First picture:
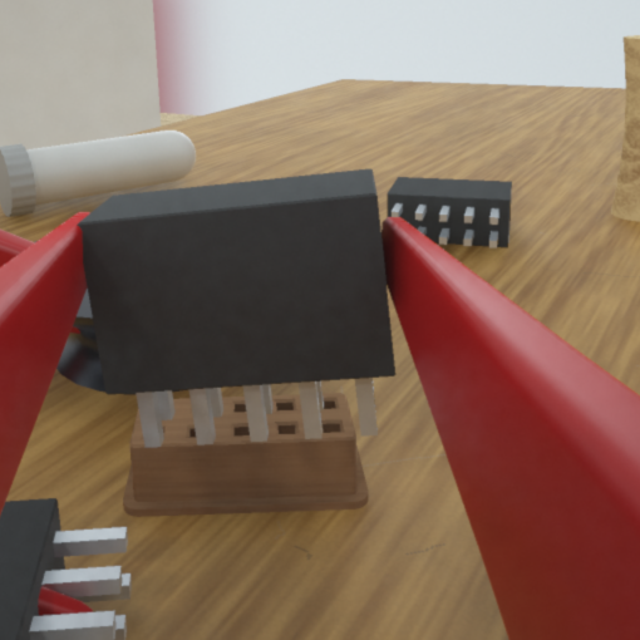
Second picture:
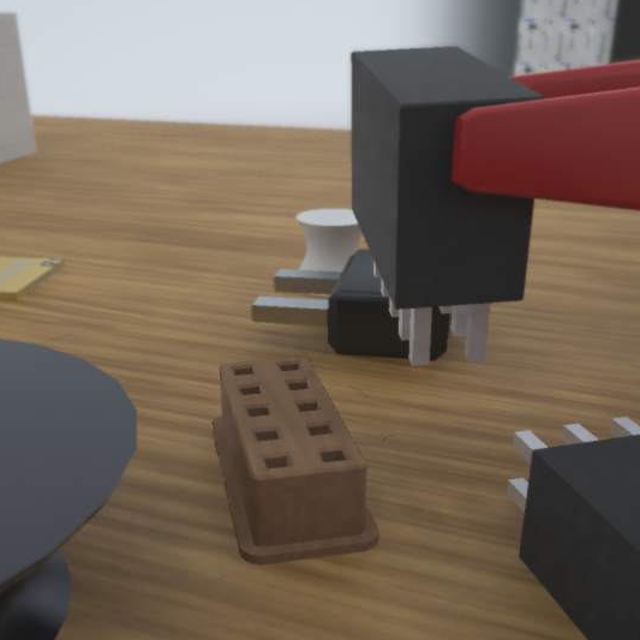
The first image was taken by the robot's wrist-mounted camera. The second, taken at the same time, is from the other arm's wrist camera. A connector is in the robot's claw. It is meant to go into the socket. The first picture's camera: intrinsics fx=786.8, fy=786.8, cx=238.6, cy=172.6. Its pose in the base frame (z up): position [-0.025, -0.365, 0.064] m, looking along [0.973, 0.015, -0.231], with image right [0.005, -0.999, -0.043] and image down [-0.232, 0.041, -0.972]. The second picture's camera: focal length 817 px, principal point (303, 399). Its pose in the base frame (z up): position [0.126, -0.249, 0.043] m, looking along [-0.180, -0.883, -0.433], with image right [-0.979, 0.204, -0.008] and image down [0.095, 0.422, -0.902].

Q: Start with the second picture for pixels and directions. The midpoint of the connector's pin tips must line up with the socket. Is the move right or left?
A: Left
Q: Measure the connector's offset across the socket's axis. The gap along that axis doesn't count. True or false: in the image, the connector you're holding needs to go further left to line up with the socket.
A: True
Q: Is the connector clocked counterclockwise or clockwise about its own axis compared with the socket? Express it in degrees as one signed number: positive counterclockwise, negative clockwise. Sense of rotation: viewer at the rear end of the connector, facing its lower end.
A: -7
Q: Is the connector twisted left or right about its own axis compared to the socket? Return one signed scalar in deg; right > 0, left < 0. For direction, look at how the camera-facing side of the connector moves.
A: -7
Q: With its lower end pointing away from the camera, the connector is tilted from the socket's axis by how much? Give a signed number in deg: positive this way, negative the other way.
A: 6
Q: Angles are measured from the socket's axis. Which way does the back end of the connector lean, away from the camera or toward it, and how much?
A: Toward the camera, 6 degrees.
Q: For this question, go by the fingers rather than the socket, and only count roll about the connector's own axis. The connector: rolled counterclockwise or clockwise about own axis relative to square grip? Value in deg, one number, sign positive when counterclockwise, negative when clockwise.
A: -7
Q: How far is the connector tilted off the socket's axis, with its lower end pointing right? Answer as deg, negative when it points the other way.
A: 1
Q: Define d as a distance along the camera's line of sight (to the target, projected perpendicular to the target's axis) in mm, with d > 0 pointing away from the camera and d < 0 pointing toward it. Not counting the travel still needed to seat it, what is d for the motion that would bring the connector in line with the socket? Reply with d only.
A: -9.6
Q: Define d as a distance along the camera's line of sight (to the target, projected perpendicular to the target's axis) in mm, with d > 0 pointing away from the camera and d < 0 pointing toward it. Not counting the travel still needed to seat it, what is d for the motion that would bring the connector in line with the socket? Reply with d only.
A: -9.6
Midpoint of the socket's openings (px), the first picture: (242, 417)
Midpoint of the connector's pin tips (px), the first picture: (262, 423)
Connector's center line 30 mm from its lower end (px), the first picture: (236, 234)
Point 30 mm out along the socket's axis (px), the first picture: (235, 264)
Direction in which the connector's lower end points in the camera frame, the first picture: [0.13, 0.97, 0.18]
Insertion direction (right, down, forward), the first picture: [0.04, 0.97, 0.23]
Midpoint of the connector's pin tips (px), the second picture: (423, 311)
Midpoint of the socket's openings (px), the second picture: (284, 407)
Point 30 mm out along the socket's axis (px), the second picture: (280, 215)
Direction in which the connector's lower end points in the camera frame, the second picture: [0.04, 0.85, 0.52]
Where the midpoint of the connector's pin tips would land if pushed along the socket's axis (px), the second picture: (418, 384)
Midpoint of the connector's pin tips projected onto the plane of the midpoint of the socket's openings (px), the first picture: (265, 496)
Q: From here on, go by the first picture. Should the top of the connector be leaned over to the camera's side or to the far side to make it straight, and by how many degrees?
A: To the camera's side, 3 degrees.
